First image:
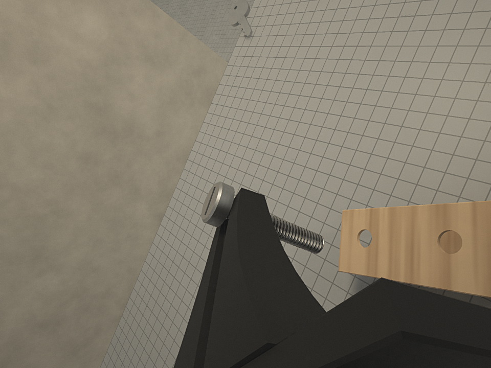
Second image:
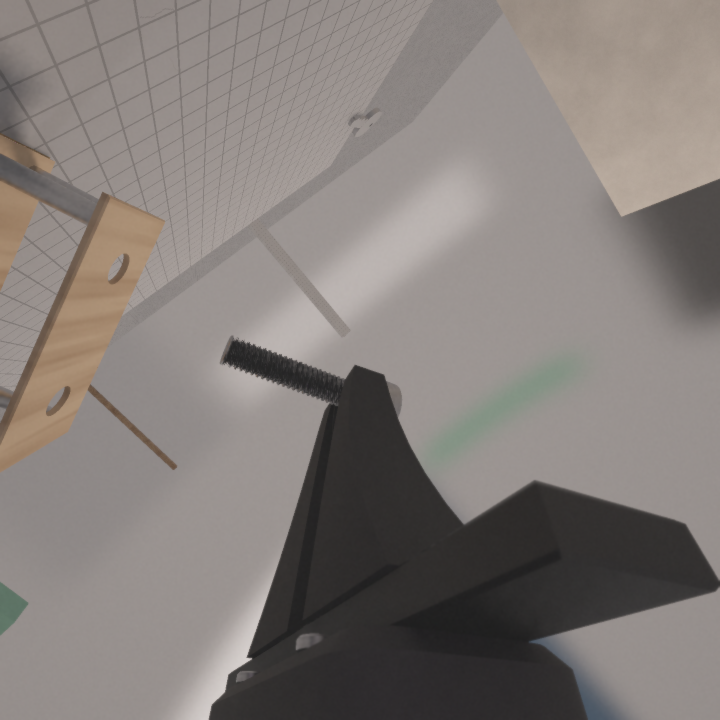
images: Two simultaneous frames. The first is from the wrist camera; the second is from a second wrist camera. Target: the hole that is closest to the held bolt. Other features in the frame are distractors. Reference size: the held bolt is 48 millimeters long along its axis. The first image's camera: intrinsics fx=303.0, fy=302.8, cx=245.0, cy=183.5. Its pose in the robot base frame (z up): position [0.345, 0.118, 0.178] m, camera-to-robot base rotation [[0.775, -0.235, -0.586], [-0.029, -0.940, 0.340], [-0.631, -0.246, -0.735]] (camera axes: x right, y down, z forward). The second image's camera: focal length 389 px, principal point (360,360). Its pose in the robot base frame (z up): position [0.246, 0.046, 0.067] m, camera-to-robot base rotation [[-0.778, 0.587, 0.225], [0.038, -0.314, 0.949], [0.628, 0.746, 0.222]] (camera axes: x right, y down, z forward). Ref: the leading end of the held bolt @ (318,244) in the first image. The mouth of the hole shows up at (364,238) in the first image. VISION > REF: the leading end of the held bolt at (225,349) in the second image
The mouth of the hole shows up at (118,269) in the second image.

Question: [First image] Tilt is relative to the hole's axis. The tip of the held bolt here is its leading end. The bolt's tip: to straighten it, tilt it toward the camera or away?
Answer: Away, by 4°.
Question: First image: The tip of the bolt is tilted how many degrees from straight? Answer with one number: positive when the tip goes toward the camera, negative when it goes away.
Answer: +4°
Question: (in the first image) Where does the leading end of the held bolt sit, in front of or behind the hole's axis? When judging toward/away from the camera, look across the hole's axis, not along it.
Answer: In front
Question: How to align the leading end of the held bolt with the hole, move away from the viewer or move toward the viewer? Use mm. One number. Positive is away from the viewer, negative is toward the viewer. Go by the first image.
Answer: +5.5
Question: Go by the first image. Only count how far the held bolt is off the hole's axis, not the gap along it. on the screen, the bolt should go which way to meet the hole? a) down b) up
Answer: b
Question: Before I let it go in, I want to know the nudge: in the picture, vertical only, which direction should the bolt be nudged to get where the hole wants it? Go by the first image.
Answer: Up
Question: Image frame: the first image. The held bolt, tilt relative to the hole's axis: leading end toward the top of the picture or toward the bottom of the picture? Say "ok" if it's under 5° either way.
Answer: Down
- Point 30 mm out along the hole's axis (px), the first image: (313,228)
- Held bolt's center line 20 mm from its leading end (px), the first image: (276,227)
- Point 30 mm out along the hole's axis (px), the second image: (234,326)
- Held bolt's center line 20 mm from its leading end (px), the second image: (300,377)
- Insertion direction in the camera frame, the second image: [-0.87, -0.45, -0.20]
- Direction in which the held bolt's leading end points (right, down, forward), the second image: [-0.86, -0.36, -0.37]
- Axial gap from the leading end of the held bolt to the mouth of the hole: 31.2 mm
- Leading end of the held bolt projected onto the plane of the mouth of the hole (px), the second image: (96,287)
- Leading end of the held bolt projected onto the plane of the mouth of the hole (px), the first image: (372,253)
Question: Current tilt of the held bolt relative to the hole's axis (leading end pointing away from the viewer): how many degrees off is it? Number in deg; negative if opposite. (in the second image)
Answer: -10
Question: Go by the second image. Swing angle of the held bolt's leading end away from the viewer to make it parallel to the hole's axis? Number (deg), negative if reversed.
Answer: +10
